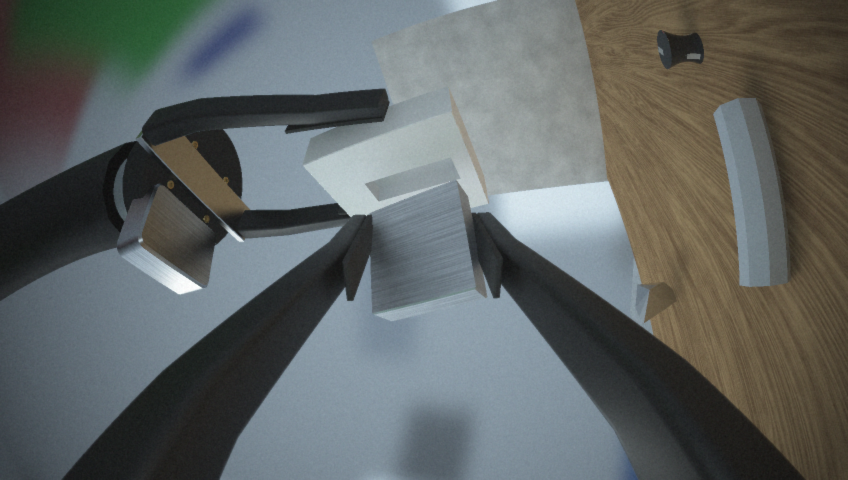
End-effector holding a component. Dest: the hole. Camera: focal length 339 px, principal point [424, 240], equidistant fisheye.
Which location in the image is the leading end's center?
[417, 203]
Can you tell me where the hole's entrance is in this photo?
[412, 180]
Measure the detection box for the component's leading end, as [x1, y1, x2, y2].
[371, 179, 466, 224]
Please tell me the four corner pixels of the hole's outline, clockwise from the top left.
[364, 183], [450, 157], [460, 178], [378, 201]
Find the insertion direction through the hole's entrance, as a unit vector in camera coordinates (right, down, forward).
[-0.02, -0.84, 0.55]
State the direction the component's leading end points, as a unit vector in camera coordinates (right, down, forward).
[-0.10, -0.87, 0.48]
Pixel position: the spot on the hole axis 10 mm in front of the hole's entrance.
[412, 200]
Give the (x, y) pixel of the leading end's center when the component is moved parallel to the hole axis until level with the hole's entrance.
[417, 179]
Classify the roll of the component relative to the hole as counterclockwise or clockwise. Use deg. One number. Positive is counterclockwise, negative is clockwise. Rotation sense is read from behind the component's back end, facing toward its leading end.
5
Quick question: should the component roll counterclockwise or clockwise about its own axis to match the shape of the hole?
clockwise
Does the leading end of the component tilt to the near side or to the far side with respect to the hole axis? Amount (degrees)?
4° to the near side
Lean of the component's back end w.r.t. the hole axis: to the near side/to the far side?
far side
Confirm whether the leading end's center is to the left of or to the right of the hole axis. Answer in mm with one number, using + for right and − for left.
2
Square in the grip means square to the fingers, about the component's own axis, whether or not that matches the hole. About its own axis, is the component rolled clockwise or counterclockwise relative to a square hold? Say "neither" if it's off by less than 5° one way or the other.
counterclockwise
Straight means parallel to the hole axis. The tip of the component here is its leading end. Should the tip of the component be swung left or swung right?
It should be swung right.
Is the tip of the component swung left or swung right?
It's swung left.
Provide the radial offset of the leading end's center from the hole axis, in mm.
2
